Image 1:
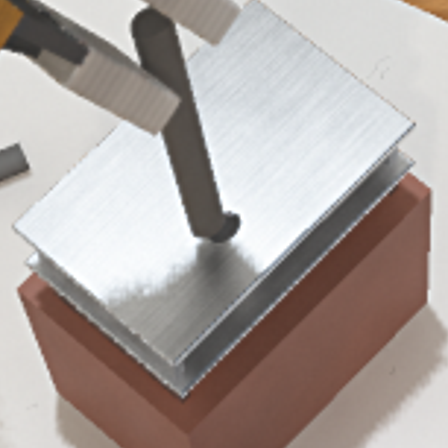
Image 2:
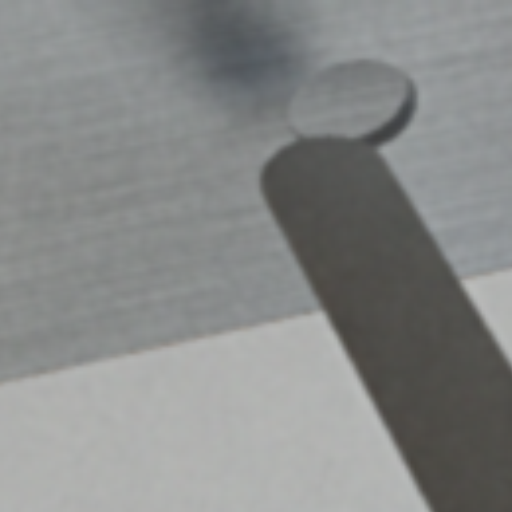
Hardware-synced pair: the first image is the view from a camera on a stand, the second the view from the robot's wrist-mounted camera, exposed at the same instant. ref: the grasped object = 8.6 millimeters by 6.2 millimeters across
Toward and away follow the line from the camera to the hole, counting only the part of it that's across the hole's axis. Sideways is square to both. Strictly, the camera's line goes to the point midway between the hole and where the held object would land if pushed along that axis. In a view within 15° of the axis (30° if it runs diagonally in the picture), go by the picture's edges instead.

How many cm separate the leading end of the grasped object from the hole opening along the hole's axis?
0.8 cm

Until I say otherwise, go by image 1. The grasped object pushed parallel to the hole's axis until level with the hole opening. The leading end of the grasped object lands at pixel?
x=210, y=240

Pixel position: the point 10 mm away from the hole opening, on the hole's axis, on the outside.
x=220, y=206

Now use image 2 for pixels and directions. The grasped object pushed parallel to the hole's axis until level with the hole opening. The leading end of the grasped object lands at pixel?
x=289, y=122

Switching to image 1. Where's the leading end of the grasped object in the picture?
x=207, y=224

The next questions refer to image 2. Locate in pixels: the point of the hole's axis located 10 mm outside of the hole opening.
x=403, y=181

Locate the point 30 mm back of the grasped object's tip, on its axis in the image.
x=472, y=435

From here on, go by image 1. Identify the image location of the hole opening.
x=224, y=227

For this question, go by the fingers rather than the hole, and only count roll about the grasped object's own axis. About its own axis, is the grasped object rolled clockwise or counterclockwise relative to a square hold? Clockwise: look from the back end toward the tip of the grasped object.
clockwise

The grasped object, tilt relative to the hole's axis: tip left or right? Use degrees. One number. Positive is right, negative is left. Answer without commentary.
3

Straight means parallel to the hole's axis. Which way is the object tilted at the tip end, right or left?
Right

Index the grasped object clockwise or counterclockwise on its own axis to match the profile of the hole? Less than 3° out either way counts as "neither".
counterclockwise

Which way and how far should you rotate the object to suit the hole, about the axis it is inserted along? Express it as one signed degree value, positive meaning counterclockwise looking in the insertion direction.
+11°

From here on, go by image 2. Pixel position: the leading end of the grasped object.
x=326, y=181

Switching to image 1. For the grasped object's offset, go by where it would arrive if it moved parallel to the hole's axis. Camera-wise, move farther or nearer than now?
Farther

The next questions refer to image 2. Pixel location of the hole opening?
x=353, y=108

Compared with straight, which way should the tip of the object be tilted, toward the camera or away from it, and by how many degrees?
Toward the camera, 2°

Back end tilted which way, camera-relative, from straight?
Toward the camera.
